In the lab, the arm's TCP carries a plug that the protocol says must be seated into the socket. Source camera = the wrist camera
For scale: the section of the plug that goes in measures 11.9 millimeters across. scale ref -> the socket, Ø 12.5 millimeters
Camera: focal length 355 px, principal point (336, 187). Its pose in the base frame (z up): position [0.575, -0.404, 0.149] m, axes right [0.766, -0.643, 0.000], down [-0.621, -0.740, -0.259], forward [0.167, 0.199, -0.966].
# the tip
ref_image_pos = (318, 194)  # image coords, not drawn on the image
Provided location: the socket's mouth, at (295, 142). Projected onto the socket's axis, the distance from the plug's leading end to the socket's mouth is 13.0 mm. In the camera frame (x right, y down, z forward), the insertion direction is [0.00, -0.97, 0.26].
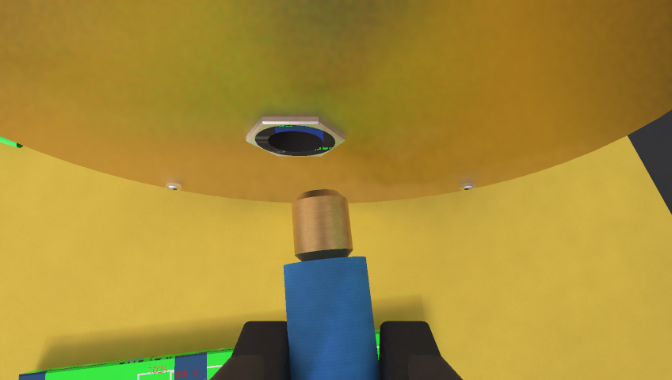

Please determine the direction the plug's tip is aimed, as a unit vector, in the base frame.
[0.56, 0.83, 0.00]
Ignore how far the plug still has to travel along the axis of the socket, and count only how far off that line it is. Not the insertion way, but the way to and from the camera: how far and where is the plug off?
3 mm too close to the camera
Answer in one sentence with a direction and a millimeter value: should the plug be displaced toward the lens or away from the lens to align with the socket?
It should be displaced 3 mm away from the lens.
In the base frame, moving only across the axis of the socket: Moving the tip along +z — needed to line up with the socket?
No
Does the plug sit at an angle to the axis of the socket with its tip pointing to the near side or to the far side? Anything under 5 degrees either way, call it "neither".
neither
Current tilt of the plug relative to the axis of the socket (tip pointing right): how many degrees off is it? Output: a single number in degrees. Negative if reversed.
-5.8
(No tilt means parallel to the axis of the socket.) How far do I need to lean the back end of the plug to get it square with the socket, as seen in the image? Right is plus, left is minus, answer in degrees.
-5.8°
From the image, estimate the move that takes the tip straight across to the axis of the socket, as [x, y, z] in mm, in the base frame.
[-4.3, 3.6, -2.6]
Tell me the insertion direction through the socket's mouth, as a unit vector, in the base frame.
[0.64, 0.77, 0.00]
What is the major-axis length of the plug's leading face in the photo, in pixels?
39 px
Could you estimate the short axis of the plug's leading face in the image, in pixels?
10 px
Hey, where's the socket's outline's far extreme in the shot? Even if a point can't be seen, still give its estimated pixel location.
(296, 151)
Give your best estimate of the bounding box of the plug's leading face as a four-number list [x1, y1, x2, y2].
[299, 189, 338, 199]
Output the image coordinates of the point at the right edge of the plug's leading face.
(338, 193)
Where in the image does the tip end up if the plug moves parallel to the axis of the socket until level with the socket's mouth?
(319, 137)
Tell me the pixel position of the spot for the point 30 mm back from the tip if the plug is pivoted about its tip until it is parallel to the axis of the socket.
(316, 348)
